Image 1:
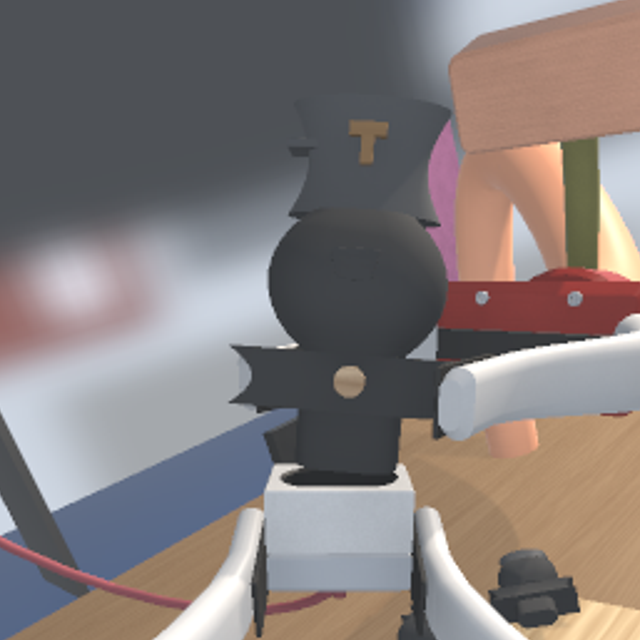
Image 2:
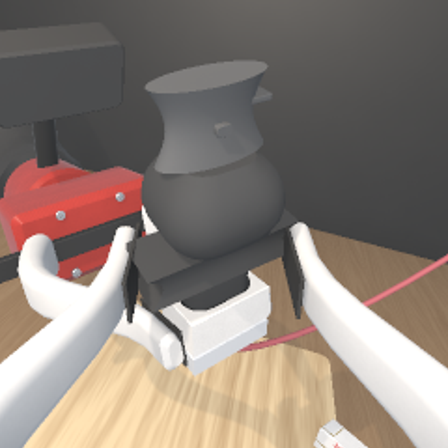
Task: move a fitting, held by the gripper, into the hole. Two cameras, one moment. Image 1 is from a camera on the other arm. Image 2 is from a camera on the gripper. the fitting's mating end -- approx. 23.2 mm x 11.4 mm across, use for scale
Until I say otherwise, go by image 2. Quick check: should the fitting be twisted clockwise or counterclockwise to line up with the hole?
counterclockwise

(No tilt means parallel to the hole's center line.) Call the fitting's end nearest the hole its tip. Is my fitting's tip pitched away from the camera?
Yes.

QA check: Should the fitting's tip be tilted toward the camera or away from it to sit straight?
The tip should be tilted 6.9° toward the camera.

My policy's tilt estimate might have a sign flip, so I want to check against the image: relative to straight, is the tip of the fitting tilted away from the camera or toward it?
The tip is tilted away from the camera.

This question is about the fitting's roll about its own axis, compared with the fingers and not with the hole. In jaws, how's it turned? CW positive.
-29.0°

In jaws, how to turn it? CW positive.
+29.0°

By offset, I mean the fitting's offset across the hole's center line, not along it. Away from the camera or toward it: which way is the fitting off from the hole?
toward
